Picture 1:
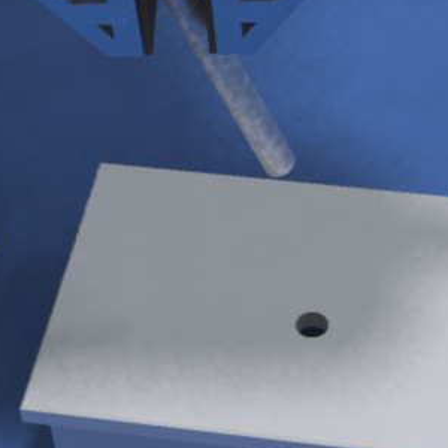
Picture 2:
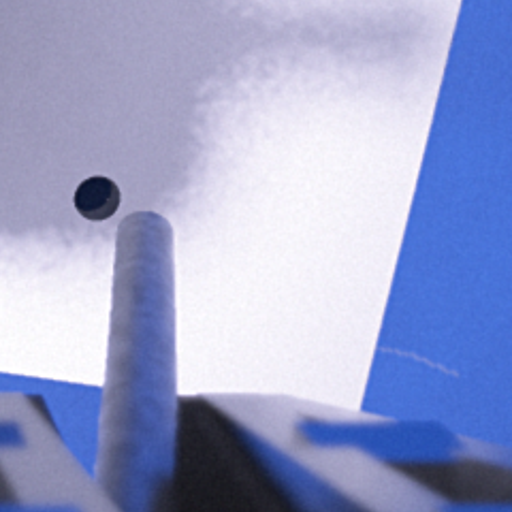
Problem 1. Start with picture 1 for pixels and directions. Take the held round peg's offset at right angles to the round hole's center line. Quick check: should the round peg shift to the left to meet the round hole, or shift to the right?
It should shift to the right.
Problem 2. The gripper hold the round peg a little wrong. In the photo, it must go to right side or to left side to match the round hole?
Right side
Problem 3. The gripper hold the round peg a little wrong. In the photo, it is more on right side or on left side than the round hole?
Left side
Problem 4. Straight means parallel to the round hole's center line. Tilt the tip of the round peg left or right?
Left
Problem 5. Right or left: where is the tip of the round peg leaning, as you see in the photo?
right
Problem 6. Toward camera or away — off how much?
6 mm away from the camera.
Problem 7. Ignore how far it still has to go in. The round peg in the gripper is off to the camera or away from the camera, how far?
Away from the camera, 6 mm.
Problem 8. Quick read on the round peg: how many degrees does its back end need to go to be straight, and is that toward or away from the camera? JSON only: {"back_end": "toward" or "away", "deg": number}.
{"back_end": "away", "deg": 8}
